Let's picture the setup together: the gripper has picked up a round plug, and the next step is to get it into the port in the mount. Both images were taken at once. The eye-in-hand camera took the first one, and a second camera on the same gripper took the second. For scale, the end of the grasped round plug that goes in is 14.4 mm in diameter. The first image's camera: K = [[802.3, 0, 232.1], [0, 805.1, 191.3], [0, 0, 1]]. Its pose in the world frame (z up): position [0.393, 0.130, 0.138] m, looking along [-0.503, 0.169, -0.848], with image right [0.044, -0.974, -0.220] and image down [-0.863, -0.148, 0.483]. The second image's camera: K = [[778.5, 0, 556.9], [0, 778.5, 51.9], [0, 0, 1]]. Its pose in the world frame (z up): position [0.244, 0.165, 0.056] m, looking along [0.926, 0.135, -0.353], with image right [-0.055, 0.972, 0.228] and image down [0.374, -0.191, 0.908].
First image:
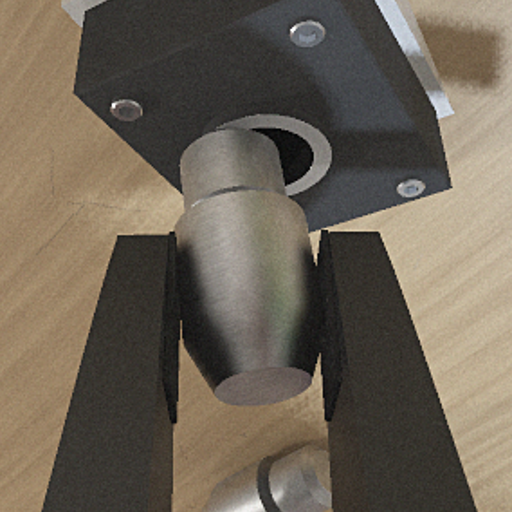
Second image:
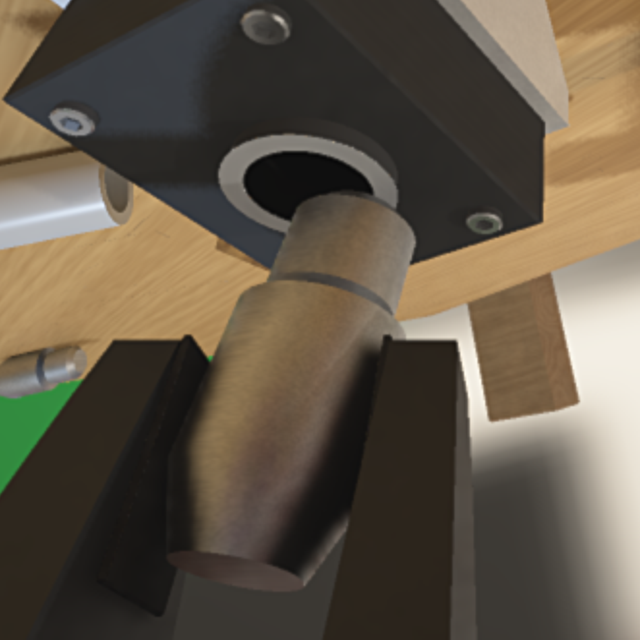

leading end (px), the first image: (227, 149)
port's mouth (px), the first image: (264, 159)
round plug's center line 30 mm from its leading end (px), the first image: (255, 337)
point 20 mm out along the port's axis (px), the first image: (269, 275)
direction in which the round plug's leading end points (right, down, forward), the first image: [-0.12, -0.81, 0.58]
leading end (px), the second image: (360, 216)
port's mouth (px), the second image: (309, 190)
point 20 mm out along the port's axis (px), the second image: (263, 357)
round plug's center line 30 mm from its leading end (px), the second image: (265, 488)
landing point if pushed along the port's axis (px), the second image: (361, 209)
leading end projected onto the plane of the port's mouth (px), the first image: (227, 144)
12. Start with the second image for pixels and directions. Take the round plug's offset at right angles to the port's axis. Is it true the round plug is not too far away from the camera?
No
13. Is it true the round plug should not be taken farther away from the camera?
Yes
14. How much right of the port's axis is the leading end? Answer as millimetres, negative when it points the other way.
6.4
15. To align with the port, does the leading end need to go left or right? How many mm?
left, 6.4 mm
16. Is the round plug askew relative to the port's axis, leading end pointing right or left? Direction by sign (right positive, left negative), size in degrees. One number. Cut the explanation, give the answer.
6
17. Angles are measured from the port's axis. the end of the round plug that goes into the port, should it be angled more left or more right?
left
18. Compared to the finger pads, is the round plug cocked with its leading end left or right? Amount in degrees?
right, 6°
